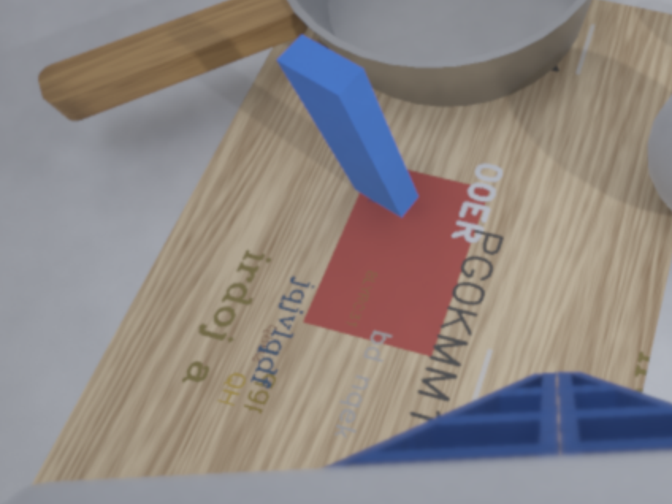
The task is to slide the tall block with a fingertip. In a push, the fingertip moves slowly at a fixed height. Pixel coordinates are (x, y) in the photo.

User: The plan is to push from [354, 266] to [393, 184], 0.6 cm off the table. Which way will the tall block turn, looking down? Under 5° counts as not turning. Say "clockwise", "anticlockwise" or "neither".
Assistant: anticlockwise
